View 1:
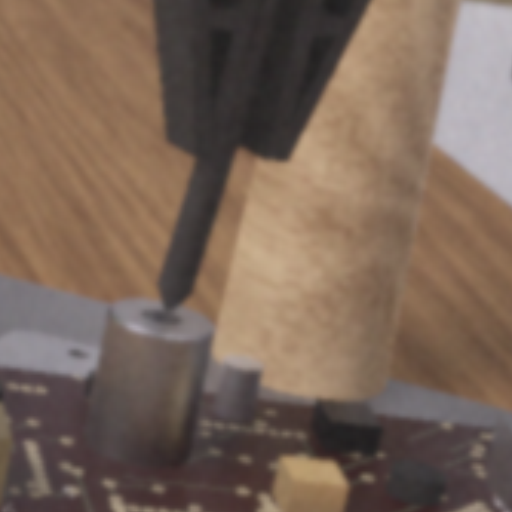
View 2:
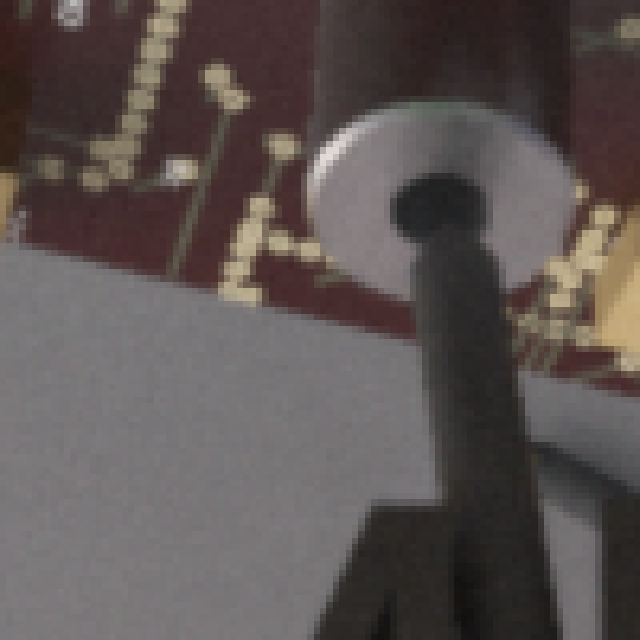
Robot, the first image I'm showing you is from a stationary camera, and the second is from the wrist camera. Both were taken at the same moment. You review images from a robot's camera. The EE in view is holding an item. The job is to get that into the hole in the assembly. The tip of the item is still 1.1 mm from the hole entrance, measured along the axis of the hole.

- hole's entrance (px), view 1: (162, 317)
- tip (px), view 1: (168, 309)
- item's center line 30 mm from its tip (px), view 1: (242, 70)
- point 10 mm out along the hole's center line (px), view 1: (178, 237)
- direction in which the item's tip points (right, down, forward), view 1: [-0.27, 0.94, 0.22]
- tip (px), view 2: (448, 233)
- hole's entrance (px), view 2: (441, 212)
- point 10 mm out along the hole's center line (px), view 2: (438, 360)
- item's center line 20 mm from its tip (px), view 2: (497, 549)
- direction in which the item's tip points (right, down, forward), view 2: [-0.13, -0.79, 0.60]
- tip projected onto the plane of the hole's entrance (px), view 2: (449, 218)
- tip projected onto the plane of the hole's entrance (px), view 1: (166, 318)

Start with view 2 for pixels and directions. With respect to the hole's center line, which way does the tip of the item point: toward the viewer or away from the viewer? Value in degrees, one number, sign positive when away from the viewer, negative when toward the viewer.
0

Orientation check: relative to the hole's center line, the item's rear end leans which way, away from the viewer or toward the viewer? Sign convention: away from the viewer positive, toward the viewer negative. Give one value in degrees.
0

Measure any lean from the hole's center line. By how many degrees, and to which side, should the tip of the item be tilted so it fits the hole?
7° to the right

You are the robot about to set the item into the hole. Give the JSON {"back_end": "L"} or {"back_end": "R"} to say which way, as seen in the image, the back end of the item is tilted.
{"back_end": "R"}

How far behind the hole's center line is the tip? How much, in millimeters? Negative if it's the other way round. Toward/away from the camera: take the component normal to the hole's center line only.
0

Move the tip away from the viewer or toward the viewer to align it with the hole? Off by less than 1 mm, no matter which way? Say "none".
none
